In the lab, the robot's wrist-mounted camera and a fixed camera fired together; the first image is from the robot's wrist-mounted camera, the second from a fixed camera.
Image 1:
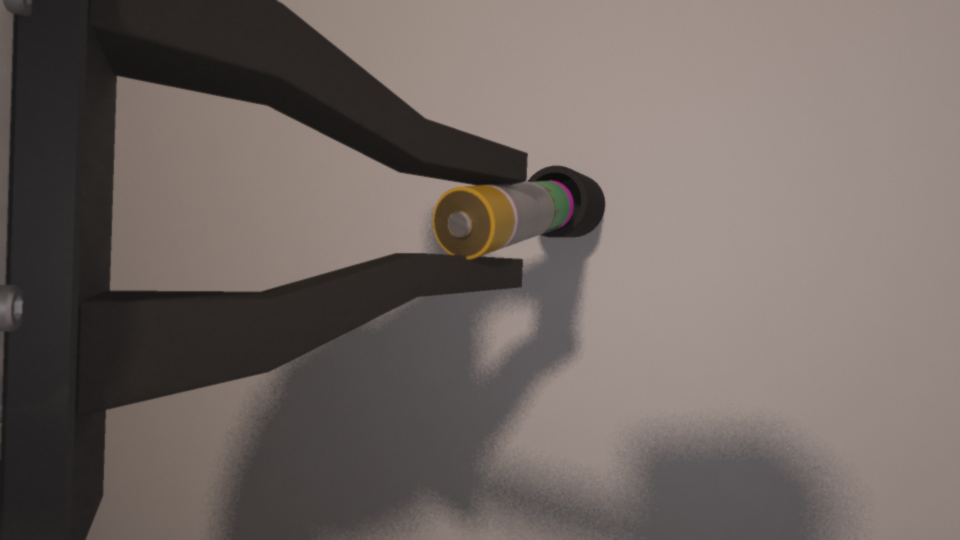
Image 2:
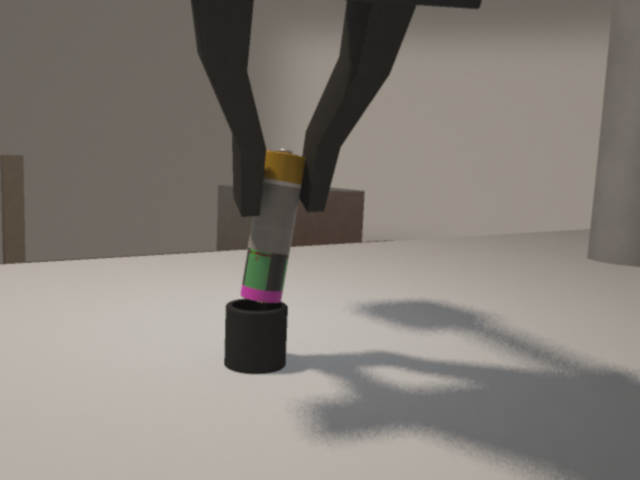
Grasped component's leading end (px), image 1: [550, 205]
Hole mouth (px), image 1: [552, 201]
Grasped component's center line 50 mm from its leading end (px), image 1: [461, 224]
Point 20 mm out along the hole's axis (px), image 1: [526, 196]
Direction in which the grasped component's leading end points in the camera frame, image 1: [0.49, -0.20, 0.85]
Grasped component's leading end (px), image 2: [260, 298]
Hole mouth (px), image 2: [257, 304]
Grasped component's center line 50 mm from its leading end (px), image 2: [284, 153]
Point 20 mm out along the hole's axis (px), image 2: [258, 247]
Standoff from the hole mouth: 2.2 mm
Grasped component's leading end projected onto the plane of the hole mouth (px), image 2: [260, 304]
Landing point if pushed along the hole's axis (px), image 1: [552, 205]
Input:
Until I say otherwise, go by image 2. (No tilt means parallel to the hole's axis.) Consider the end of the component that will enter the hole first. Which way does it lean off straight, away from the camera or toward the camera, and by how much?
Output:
Toward the camera, 2°
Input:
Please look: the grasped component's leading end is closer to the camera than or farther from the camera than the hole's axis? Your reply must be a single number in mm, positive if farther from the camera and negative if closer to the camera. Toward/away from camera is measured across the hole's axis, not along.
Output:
0.4
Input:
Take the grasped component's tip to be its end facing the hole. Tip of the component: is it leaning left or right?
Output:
Left.
